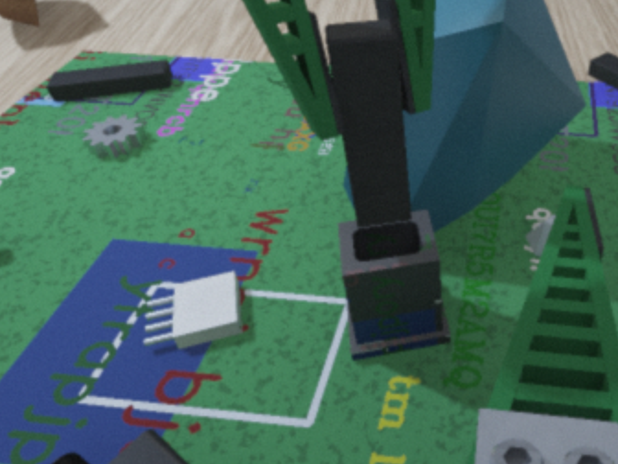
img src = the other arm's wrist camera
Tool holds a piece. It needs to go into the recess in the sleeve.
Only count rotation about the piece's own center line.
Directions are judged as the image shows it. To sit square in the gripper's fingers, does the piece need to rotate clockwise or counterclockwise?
Counterclockwise

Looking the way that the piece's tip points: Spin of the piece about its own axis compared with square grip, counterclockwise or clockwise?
Clockwise

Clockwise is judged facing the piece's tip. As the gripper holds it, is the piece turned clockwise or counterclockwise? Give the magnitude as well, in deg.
Counterclockwise, 16.7°

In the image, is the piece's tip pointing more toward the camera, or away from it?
Away
